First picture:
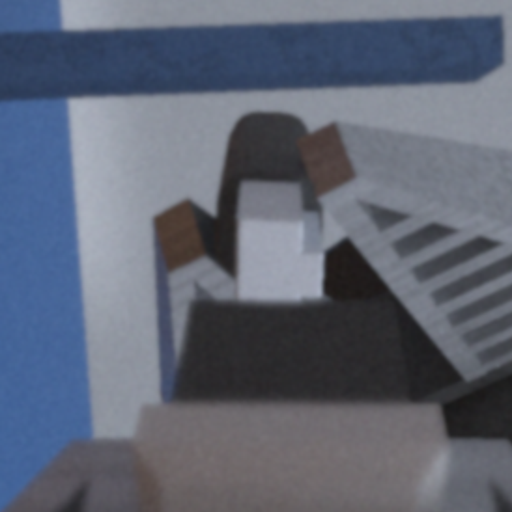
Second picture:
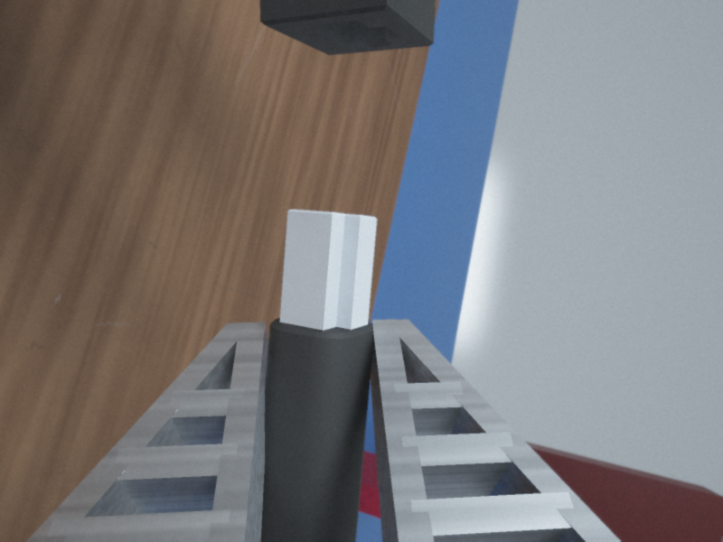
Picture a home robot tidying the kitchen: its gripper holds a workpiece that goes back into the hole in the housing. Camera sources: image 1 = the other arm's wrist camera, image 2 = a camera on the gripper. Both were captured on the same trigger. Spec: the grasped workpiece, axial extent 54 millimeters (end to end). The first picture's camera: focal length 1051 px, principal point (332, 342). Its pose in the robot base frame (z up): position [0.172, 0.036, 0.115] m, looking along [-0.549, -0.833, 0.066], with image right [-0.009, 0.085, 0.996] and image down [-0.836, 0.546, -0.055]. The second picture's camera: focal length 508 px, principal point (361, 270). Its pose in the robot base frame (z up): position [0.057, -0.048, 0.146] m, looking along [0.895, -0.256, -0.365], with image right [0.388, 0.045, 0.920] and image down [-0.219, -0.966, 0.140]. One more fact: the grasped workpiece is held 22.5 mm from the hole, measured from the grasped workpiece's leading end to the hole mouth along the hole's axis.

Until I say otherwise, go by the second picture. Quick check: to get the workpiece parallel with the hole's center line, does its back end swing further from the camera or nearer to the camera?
Further

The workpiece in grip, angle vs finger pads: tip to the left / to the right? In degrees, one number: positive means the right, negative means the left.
5.2

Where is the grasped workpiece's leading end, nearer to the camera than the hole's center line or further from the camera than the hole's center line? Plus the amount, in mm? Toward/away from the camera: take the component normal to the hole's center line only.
0.7 mm further

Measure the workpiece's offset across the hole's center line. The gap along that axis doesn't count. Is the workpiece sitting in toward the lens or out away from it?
out

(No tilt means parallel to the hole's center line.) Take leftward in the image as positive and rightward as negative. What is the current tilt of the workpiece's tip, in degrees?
-4.0°

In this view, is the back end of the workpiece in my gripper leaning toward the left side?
Yes
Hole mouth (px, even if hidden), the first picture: (291, 386)
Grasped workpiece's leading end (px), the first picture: (268, 273)
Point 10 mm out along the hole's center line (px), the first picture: (291, 328)
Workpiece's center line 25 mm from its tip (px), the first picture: (269, 207)
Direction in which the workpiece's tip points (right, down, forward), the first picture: [0.05, 0.39, -0.92]
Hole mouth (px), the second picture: (352, 36)
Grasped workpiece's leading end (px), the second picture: (332, 213)
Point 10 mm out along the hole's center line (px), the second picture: (351, 118)
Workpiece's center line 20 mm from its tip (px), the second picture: (321, 357)
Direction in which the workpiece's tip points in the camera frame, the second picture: [0.08, -0.99, -0.08]
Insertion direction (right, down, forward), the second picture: [0.02, -0.98, -0.18]
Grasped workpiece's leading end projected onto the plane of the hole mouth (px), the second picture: (334, 37)
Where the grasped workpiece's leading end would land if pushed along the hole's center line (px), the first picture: (262, 390)
